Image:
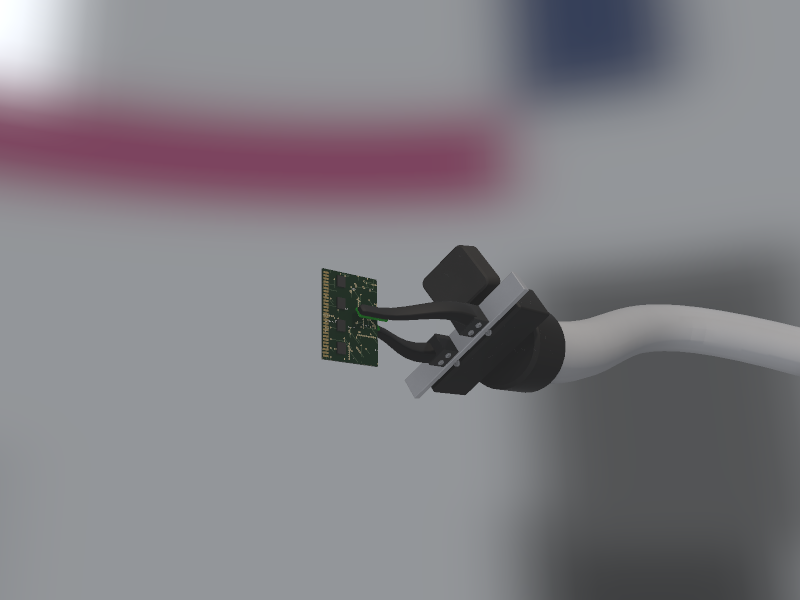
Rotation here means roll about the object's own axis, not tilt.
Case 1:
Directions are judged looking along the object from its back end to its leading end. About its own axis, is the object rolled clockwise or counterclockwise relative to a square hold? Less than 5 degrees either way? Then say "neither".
counterclockwise
